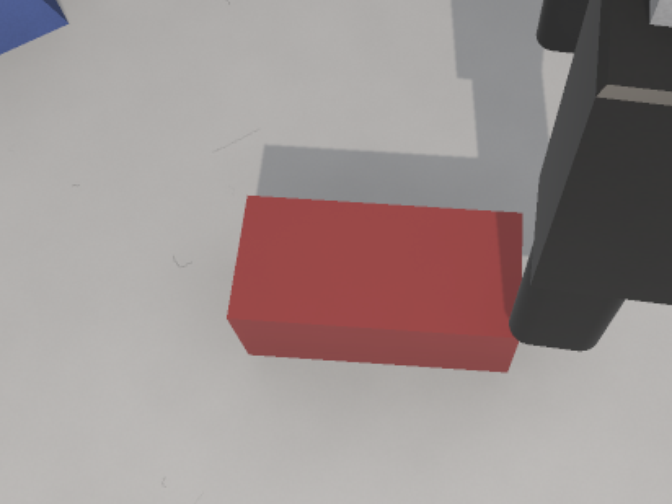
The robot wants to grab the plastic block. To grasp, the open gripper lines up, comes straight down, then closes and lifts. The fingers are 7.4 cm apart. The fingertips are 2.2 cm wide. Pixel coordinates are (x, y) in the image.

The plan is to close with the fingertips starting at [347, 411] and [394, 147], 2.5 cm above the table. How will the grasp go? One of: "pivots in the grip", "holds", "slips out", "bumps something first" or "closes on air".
holds
